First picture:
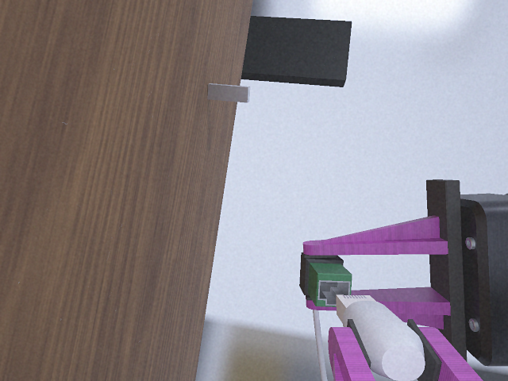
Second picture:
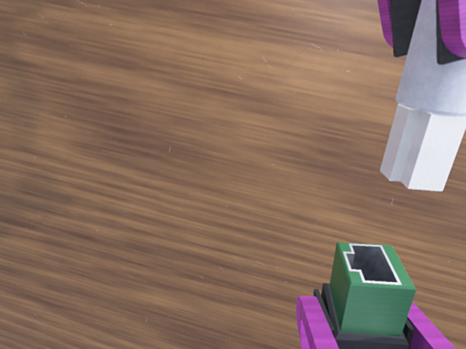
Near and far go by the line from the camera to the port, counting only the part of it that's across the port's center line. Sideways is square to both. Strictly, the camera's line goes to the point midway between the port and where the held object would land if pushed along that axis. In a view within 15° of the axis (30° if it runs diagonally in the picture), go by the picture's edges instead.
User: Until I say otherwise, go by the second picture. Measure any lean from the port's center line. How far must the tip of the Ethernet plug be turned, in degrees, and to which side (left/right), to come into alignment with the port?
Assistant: 2 degrees, right

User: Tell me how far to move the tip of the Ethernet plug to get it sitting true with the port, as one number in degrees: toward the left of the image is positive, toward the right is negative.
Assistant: -2°

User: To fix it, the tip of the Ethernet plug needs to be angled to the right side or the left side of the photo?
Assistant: It needs to be angled to the right side.

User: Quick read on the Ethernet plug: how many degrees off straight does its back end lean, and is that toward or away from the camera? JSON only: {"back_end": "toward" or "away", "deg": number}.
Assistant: {"back_end": "away", "deg": 5}

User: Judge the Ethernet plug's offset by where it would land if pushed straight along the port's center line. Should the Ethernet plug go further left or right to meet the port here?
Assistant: left

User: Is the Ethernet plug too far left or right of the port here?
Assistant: right
